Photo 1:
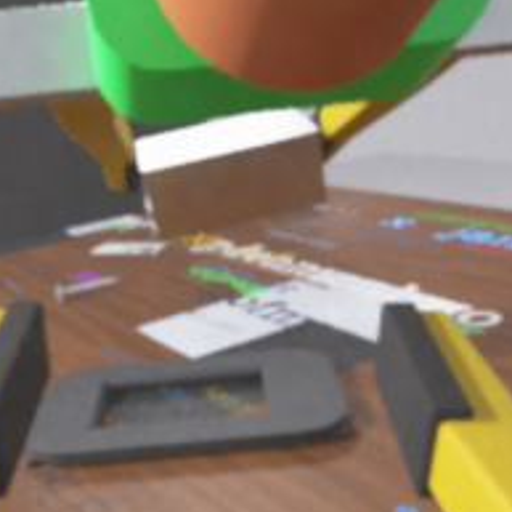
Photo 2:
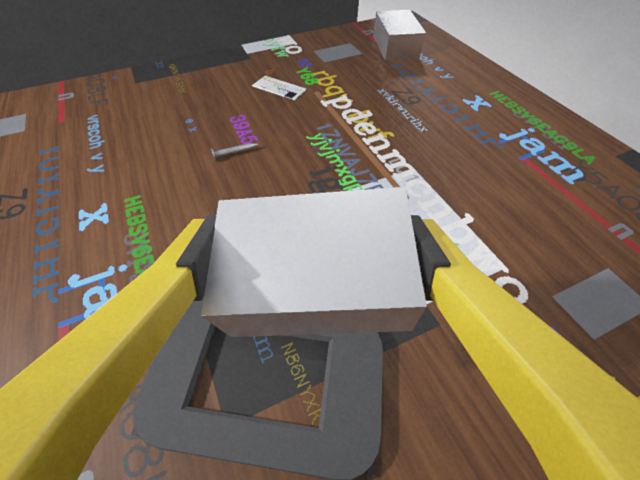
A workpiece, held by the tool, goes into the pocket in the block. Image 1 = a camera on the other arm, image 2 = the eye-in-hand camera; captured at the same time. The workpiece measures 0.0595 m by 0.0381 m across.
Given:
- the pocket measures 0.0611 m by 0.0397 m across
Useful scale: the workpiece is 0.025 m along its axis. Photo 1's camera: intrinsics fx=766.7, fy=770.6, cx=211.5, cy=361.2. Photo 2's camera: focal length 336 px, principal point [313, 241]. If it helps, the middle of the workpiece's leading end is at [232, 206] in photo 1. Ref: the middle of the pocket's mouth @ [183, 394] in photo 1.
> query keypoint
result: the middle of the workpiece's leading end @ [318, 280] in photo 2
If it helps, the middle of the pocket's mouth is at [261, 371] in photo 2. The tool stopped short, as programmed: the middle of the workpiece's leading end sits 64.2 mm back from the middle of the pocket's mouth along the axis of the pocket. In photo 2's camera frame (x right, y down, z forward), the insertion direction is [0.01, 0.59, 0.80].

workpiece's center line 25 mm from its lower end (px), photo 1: [220, 137]

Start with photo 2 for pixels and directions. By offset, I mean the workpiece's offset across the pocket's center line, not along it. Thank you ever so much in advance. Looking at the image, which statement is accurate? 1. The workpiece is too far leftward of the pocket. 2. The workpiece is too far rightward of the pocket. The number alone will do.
2

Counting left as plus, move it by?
29.5 mm
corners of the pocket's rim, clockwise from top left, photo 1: [108, 380], [261, 365], [268, 410], [94, 425]
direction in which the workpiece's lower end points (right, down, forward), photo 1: [0.18, 0.84, 0.51]

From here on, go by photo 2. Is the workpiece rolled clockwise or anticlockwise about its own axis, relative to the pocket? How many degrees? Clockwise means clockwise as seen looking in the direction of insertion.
anticlockwise, 8 degrees
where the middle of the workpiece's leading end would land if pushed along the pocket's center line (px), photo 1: [247, 369]

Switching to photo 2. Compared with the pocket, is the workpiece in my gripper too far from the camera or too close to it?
It's too far from the camera.

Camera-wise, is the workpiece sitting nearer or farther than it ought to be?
farther
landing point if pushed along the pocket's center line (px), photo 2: [317, 343]
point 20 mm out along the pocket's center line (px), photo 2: [255, 358]
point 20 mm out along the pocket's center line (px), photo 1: [176, 344]

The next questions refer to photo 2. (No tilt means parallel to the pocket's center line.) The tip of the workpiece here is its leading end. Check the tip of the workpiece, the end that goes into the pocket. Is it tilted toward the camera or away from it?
Away from it

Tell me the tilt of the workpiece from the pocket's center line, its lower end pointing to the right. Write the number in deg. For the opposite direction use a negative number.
+8

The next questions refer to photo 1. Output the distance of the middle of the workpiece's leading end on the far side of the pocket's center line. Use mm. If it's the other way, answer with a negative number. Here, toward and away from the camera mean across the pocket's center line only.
+16.5

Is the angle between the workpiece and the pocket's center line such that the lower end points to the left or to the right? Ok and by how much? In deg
right, 5 degrees

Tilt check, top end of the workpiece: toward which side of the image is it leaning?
Left
